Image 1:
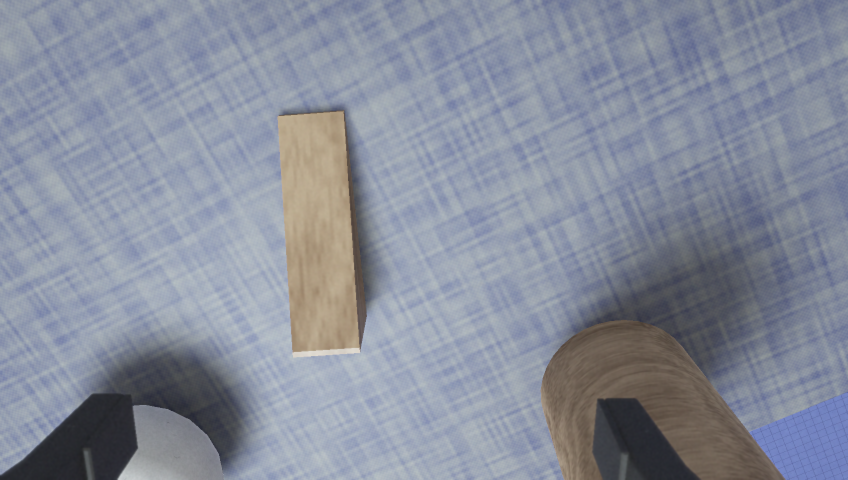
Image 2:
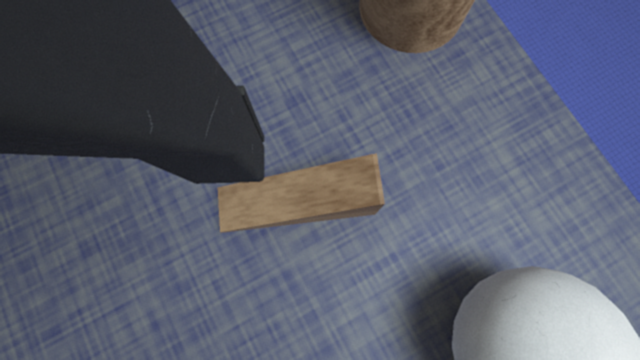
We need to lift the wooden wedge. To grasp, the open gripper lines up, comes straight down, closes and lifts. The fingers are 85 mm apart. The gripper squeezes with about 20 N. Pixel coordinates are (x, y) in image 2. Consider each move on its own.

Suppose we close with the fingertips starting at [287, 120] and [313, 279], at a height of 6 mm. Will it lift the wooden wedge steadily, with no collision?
Yes.

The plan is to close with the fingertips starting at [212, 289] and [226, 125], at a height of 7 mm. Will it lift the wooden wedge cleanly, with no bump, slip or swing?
No.

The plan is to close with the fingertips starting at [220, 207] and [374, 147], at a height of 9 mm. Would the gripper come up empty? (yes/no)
yes

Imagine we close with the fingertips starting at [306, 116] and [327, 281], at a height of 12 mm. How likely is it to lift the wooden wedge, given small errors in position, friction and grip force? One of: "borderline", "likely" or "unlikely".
likely

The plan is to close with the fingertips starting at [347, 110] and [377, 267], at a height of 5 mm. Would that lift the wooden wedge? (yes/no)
yes

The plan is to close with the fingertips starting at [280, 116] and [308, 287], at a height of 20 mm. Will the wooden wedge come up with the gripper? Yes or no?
No

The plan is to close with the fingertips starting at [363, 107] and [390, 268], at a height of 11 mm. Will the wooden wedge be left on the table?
No

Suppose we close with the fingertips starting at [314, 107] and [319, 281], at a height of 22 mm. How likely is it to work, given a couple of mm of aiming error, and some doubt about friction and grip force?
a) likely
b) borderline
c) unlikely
b

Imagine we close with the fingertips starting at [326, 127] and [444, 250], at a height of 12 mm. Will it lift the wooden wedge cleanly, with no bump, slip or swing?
No
